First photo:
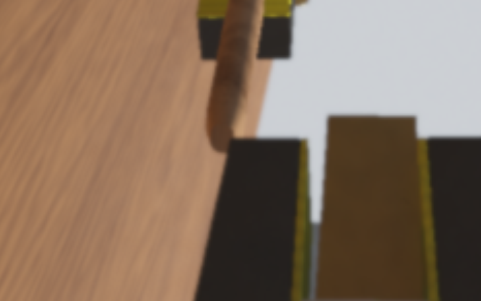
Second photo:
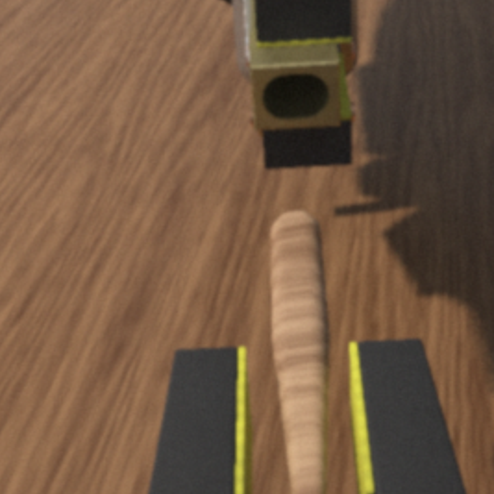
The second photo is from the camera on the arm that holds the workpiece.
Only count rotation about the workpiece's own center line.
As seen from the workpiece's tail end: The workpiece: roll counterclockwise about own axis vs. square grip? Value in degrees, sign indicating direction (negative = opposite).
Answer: 6
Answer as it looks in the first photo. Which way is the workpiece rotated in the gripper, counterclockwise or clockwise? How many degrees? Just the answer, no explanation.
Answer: 6 degrees clockwise
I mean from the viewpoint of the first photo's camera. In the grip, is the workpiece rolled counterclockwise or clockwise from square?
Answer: Clockwise
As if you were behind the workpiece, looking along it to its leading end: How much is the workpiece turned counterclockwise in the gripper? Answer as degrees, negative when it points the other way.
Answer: 6
